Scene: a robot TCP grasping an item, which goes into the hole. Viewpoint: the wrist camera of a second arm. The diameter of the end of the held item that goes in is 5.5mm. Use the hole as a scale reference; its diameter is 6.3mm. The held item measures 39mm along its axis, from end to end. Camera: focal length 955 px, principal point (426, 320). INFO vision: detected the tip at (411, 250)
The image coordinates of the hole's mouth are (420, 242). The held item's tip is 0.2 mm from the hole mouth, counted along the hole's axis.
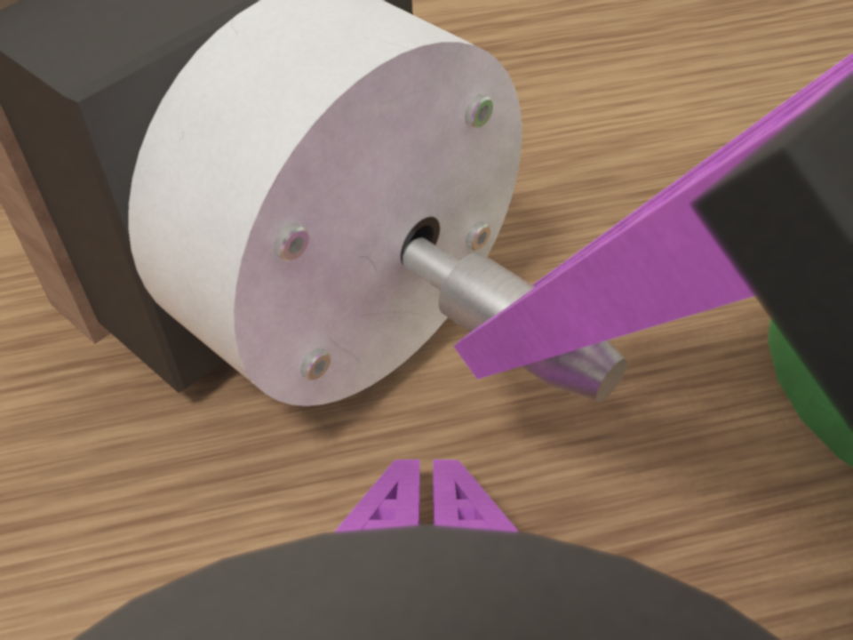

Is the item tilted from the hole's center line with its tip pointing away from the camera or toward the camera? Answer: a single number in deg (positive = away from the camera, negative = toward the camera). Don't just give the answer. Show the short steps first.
If it were straight, the item would be seen about 59° from end-on
It's seen about 59° from end-on
Its back end leans 59 - 59 = 0°
=> 0
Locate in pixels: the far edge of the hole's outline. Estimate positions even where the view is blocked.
(428, 247)
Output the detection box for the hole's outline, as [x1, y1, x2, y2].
[406, 224, 433, 259]
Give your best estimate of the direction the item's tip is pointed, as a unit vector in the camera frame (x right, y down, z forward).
[-0.73, -0.50, 0.47]
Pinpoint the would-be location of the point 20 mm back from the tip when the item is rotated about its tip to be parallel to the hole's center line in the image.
(507, 313)
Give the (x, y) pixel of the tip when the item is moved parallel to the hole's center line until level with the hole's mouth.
(410, 250)
